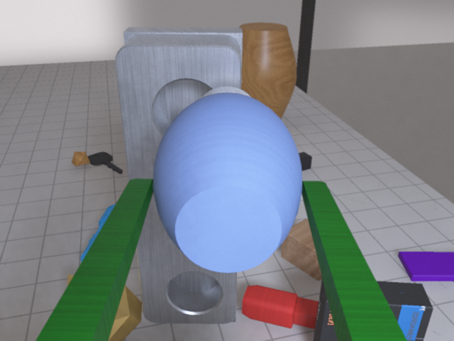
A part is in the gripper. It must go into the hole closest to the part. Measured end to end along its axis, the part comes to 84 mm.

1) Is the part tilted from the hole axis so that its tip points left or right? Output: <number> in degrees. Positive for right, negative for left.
-1
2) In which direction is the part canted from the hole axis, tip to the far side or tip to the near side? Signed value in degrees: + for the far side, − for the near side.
-1
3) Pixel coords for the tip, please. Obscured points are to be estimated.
(226, 116)
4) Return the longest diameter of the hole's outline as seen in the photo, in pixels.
68 px
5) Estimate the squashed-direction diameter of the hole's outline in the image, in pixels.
63 px
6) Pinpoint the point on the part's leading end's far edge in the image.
(222, 144)
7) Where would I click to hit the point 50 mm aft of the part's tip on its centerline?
(227, 171)
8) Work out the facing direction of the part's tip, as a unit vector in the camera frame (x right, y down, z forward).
[-0.01, -0.48, 0.88]
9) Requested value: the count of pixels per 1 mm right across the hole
2.3
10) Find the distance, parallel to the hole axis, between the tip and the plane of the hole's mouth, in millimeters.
2.7 mm
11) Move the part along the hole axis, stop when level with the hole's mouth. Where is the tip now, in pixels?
(226, 114)
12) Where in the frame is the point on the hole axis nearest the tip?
(187, 116)
